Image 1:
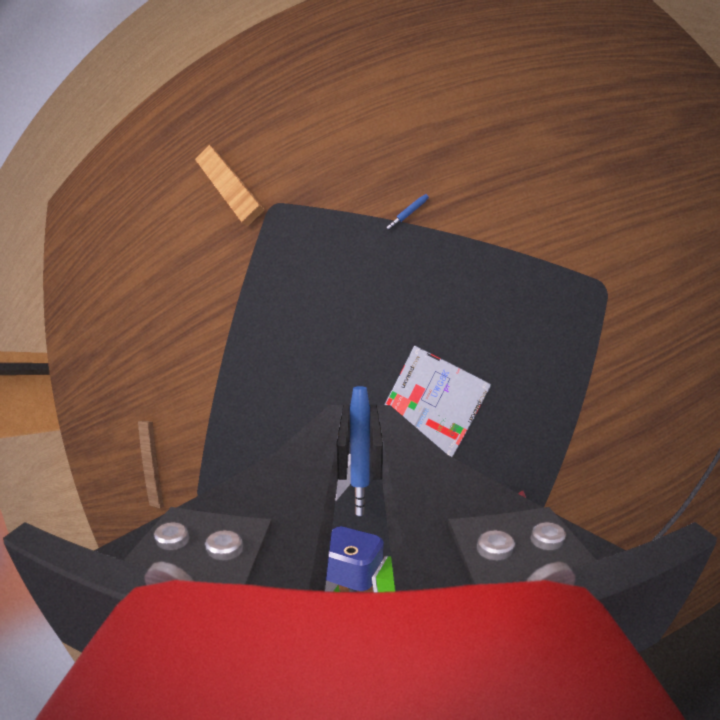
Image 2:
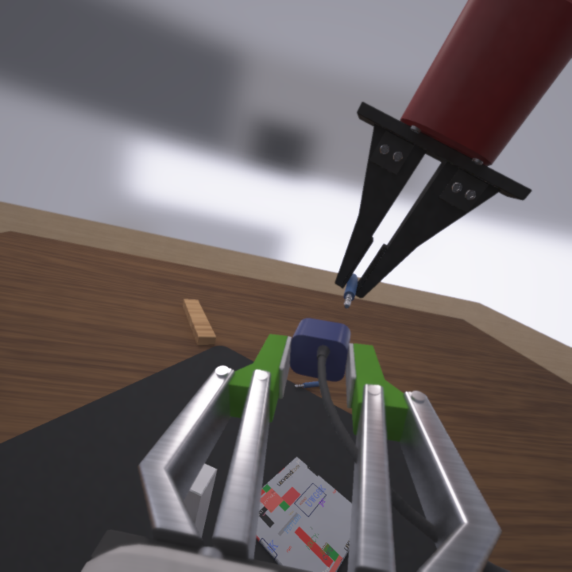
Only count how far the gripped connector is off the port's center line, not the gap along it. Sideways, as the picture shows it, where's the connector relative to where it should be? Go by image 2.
Too far right
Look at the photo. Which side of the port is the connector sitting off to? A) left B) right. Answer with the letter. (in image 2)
B
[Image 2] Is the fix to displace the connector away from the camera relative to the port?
Yes
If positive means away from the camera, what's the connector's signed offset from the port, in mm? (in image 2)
-4.3 mm
